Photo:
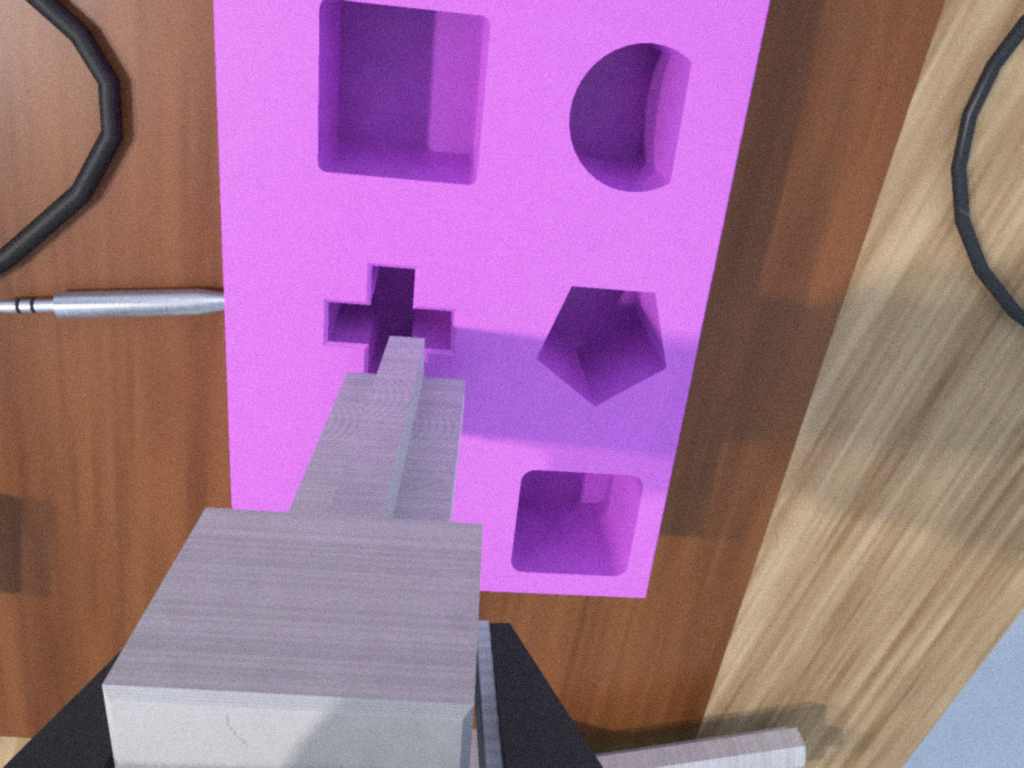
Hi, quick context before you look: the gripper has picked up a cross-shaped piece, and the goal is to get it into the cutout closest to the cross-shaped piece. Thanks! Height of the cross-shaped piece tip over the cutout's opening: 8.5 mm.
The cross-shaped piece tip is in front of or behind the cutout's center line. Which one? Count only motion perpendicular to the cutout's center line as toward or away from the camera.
behind

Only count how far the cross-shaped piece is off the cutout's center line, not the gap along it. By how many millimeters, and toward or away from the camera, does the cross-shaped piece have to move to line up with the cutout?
10.5 mm toward the camera.

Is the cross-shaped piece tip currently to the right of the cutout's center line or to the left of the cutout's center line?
right

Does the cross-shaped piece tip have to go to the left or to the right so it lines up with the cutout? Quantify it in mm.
left, 5.1 mm

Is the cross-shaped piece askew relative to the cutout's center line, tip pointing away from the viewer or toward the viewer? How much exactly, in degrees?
0.0°

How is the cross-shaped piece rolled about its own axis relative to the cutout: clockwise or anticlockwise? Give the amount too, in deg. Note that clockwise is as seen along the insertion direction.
anticlockwise, 1.7°
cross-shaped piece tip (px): [406, 391]
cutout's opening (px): [390, 327]
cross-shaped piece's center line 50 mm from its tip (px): [372, 522]
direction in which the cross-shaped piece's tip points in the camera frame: [0.00, -0.41, 0.91]
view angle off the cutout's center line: 21.7°
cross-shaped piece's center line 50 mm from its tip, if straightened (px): [391, 525]
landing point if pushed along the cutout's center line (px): [407, 374]
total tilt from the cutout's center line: 3.5°
